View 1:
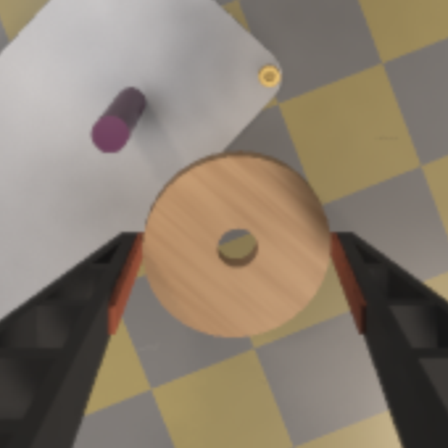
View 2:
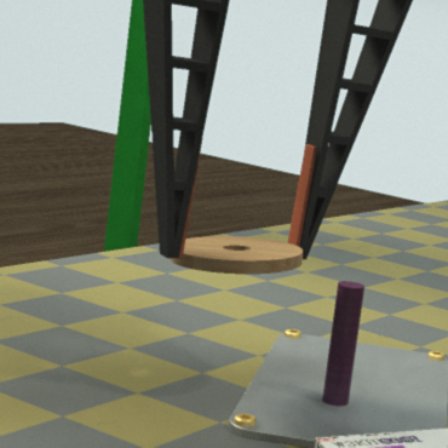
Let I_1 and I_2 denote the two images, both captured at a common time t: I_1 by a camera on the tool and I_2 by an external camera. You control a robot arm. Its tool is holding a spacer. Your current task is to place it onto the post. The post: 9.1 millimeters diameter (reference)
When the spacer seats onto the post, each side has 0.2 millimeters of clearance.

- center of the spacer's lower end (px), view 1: (236, 239)
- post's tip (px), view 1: (110, 134)
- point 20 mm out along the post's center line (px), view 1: (95, 157)
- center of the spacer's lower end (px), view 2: (236, 260)
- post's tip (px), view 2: (351, 284)
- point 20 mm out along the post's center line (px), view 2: (359, 226)
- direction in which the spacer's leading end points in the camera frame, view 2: [-0.06, 0.99, 0.10]
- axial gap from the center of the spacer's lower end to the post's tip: 2.7 mm
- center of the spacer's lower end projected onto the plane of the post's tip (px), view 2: (235, 268)
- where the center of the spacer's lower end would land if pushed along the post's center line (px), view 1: (235, 235)
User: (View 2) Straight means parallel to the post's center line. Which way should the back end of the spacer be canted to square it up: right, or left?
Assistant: It should be canted right.
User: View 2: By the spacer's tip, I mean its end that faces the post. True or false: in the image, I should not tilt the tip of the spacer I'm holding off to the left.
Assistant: False
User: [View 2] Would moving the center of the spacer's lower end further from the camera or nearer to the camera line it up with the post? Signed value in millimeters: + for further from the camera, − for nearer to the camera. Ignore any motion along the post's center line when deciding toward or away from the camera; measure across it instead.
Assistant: -2.1
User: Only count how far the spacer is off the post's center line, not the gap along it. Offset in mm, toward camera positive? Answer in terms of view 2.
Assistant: -2.1 mm
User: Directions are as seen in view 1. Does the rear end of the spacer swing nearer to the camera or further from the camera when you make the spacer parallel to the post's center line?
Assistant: nearer
